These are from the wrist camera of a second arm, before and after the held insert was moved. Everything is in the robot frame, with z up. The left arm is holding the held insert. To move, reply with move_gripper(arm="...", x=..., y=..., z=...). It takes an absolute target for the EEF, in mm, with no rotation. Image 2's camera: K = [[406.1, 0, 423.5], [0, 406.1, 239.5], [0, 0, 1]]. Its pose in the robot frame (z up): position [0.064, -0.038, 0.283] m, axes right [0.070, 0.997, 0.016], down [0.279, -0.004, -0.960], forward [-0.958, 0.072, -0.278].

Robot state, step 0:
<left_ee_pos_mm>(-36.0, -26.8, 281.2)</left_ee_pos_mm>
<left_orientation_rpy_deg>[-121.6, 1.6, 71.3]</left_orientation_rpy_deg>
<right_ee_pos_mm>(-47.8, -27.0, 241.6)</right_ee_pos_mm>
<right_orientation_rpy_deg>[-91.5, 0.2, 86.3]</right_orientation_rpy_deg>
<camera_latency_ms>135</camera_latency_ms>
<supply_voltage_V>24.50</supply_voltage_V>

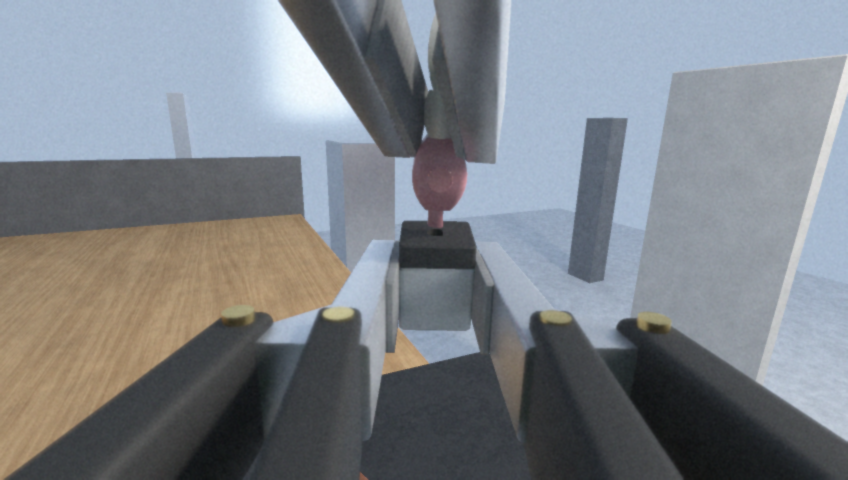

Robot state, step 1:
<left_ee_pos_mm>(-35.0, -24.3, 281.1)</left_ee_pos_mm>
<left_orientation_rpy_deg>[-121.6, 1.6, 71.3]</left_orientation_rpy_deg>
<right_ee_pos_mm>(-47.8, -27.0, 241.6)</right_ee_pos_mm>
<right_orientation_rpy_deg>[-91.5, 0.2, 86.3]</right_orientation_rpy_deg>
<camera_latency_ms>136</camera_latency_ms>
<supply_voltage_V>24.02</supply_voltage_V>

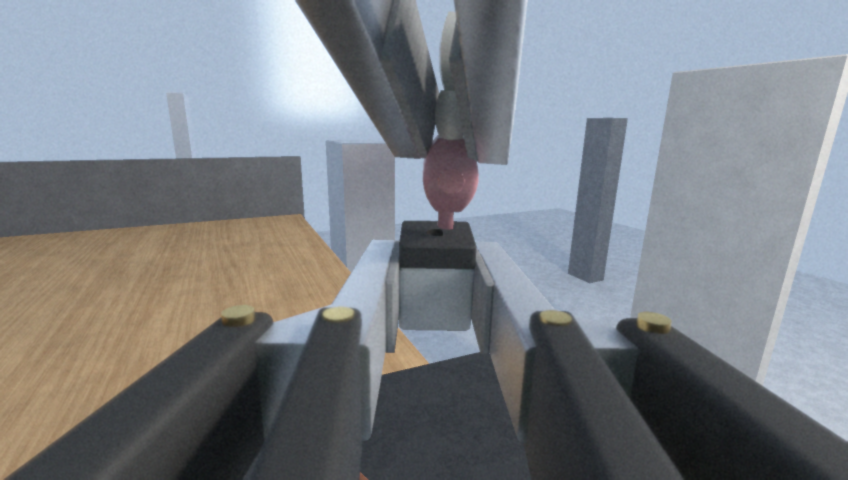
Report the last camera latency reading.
136 ms

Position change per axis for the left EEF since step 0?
(1.0, 2.5, -0.1)
